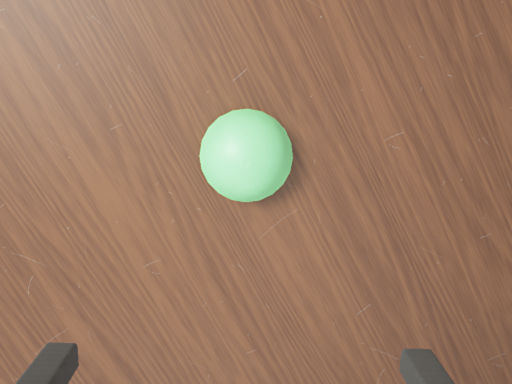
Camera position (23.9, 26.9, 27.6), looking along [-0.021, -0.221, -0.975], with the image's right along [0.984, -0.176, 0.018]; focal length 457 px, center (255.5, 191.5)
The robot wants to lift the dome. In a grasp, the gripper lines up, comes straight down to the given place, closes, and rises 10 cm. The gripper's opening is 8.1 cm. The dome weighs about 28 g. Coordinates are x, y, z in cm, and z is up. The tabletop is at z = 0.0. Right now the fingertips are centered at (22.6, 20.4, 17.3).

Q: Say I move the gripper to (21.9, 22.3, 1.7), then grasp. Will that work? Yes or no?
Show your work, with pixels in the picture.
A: Open fingertips: (155, 173) and (296, 176)
Their height above the table: 1.7 cm
Way in: clear.
The fingers overlap it by 1.0 cm from their tips.
They meet a corner or a slope.
That's too steep for friction to hold.
Answer: No

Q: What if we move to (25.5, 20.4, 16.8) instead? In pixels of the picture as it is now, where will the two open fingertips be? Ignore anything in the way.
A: (196, 325) and (504, 331)

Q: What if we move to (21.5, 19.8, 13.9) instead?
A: (87, 316) and (334, 320)
